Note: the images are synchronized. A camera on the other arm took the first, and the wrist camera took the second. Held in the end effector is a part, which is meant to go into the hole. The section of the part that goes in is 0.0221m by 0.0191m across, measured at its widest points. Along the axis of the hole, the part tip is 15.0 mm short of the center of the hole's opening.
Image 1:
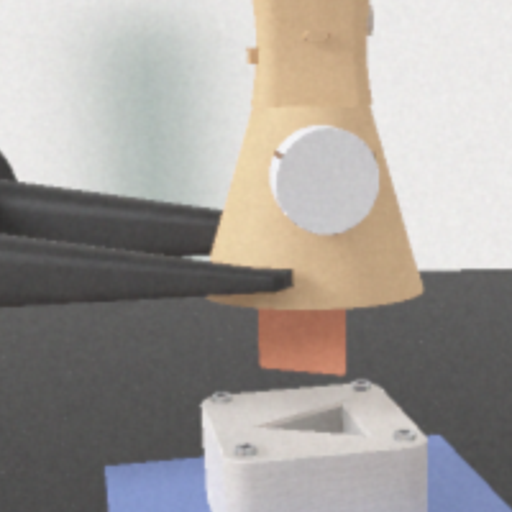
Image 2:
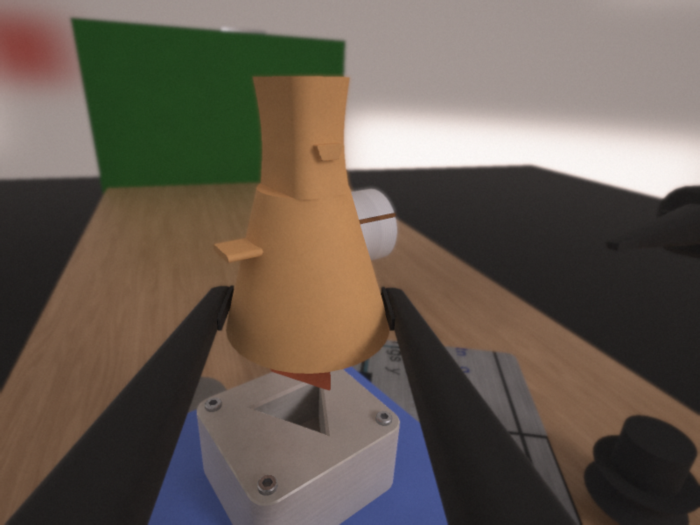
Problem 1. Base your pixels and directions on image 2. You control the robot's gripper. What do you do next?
Swing the part's top 2° to the right, pivoting on its tip. Turn it 4° anticlockwise, as seen from its top. Move the part 0.0033 m to the left and 0.0014 m further from the camera. Then slide it straight in.
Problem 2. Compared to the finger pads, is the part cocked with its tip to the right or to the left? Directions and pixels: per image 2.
right
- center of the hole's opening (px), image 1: (323, 420)
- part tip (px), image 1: (311, 365)
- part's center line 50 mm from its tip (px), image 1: (311, 152)
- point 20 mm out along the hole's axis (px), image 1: (321, 342)
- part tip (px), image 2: (309, 370)
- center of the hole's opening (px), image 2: (299, 403)
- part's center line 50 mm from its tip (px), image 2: (304, 223)
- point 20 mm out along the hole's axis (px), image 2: (299, 355)
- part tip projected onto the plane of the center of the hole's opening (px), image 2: (309, 406)
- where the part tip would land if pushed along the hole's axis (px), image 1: (313, 424)
